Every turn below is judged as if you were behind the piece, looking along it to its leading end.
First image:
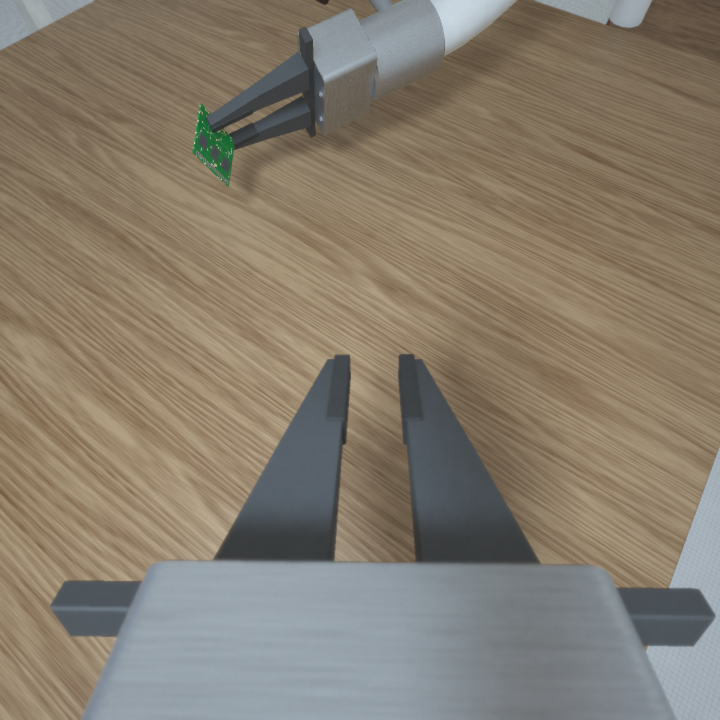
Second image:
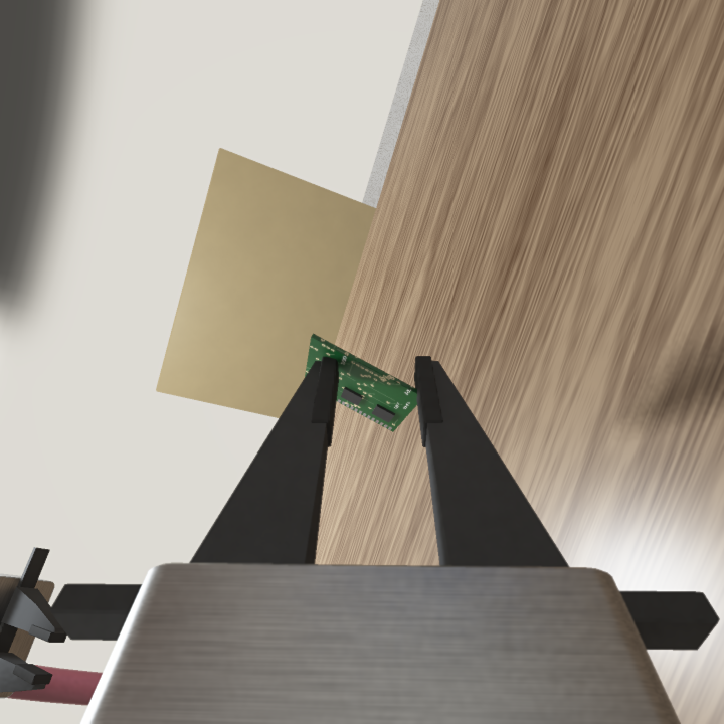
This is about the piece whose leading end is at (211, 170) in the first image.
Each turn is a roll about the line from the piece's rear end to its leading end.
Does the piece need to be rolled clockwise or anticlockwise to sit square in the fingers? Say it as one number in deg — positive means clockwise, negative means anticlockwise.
-26.1
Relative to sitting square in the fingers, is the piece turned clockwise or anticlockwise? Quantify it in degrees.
clockwise, 26.1 degrees
